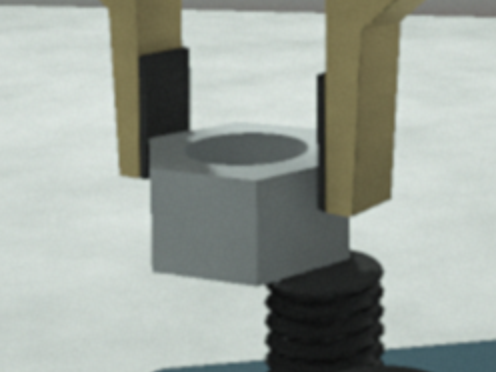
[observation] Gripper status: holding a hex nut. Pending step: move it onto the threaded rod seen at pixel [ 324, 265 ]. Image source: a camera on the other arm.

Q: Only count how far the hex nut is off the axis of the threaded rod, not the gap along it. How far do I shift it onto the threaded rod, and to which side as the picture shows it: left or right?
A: 12.7 mm to the right
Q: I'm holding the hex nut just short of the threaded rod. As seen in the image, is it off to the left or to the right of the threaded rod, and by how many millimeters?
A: To the left, 12.7 mm
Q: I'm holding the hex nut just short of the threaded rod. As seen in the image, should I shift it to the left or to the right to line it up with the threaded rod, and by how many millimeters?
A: To the right, 12.7 mm
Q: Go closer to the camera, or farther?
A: Closer.
